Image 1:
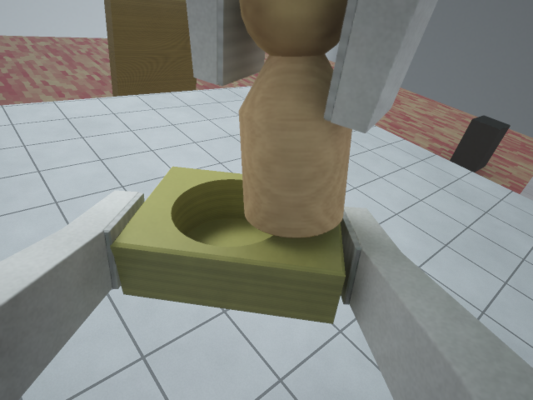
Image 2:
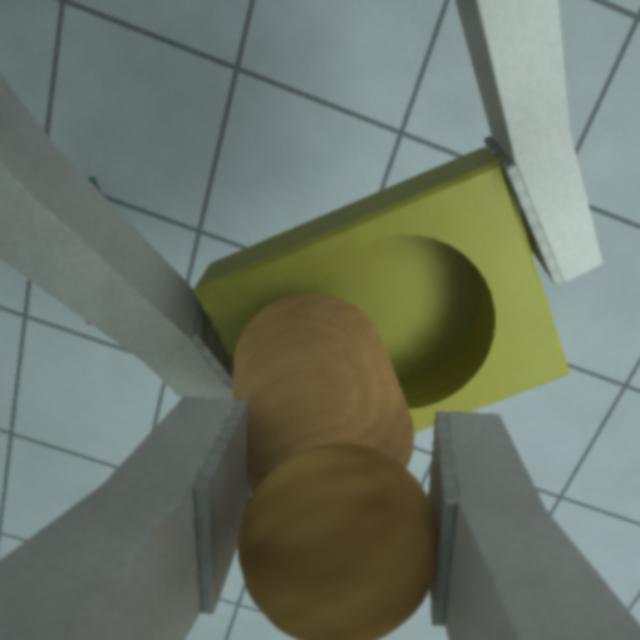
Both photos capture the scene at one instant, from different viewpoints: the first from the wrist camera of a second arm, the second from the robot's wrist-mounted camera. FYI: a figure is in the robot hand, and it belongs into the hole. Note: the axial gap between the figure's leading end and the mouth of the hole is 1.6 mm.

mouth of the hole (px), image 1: (230,208)
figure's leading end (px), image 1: (293,211)
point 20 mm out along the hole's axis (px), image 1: (229,135)
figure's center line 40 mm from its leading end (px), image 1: (297,33)
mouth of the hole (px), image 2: (404,326)
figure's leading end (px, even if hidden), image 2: (311,363)
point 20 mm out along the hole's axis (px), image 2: (413,375)
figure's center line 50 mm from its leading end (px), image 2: (344,569)
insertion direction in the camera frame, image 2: [-0.06, -0.44, 0.89]
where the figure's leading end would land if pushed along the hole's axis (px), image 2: (311,359)
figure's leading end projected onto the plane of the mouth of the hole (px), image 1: (292,216)

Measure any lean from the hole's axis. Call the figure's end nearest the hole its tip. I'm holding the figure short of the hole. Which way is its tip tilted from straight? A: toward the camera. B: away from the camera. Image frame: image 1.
A

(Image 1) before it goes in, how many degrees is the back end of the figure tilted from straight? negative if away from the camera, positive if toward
-5.9°

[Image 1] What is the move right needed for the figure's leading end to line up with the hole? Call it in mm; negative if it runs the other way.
-16.0

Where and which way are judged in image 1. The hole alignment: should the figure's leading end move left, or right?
left

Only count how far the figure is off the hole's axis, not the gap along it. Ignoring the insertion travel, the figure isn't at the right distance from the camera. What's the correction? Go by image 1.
Move it farther from the camera.

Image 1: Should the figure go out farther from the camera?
Yes

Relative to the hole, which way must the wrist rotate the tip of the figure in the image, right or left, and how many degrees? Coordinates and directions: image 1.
Left, 4.1 degrees

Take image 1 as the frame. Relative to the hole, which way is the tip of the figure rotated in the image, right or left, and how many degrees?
Right, 4.1 degrees

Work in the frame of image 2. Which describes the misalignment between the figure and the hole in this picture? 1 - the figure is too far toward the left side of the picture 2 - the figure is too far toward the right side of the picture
1

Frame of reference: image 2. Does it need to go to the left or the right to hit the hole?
right
